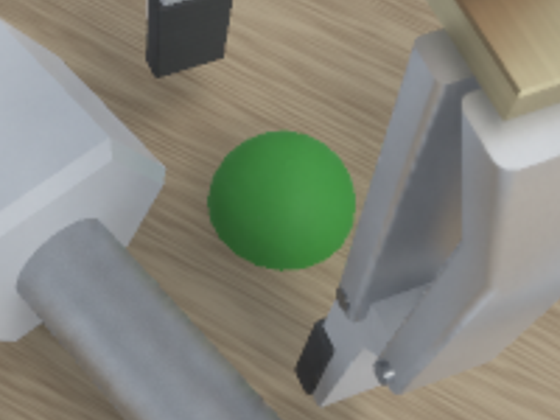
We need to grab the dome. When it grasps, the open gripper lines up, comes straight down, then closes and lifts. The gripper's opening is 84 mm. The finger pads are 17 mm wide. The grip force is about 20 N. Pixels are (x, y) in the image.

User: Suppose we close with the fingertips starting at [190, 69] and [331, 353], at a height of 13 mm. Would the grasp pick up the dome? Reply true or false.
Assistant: false
